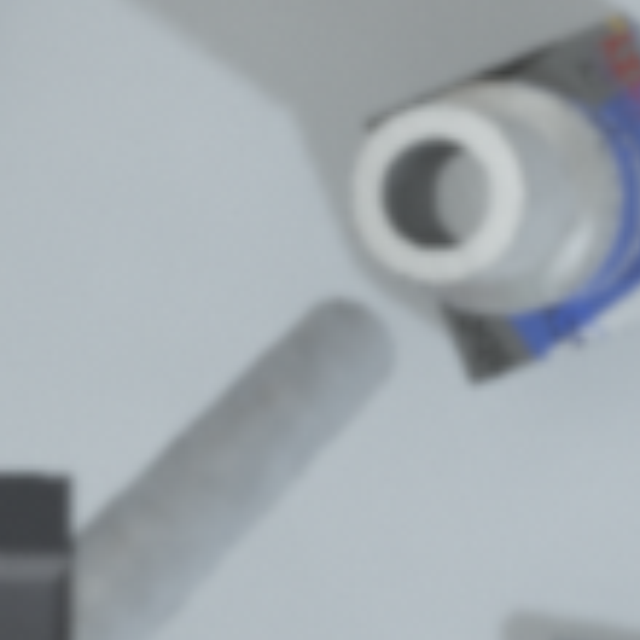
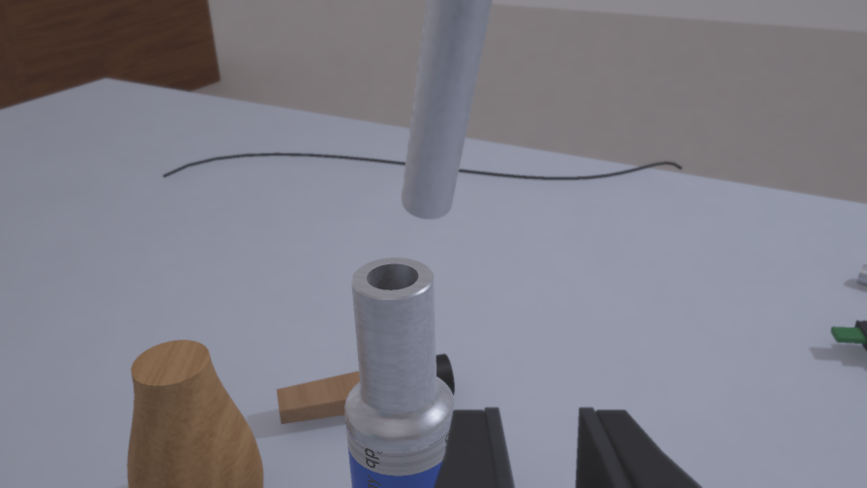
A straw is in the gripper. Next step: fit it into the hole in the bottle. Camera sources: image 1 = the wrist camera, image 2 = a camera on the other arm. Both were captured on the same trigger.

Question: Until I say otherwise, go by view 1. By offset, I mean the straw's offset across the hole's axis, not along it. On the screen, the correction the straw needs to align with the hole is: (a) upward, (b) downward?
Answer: (a) upward
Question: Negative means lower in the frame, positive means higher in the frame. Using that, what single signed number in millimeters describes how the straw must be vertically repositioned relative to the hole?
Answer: +14.3 mm
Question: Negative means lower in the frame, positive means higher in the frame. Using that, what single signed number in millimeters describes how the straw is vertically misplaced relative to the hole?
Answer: -14.3 mm
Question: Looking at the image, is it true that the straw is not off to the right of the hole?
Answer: Yes
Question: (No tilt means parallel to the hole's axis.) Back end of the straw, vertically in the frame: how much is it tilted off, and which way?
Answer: 19°, down
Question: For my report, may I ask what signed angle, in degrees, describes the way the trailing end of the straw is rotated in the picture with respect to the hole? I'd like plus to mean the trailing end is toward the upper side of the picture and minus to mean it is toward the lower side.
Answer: -19°
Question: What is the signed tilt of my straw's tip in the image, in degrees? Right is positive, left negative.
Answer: 9°
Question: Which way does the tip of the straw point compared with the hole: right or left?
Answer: Right
